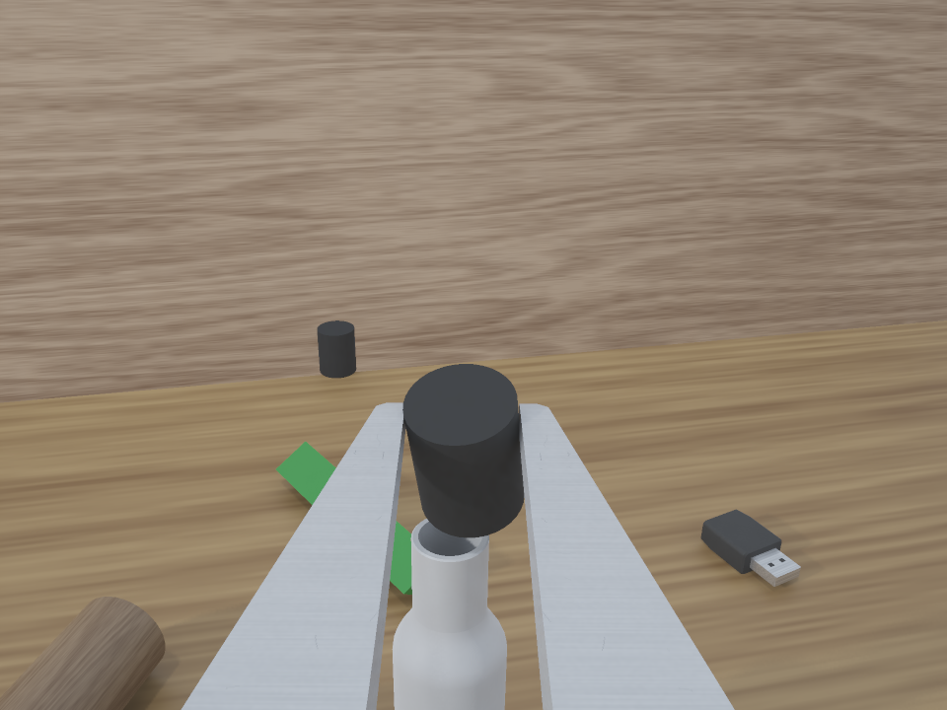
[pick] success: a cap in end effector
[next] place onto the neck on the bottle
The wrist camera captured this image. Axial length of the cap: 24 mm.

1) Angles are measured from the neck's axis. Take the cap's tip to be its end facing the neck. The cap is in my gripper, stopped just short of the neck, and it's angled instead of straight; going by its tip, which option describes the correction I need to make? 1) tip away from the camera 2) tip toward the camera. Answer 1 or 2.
2

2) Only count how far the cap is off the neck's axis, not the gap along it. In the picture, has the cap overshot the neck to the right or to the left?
It has overshot to the right.

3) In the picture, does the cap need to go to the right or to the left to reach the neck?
It needs to go to the left.

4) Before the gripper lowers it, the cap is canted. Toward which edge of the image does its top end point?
Left

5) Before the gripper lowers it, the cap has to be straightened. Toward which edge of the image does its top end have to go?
Right

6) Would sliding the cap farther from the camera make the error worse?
Yes
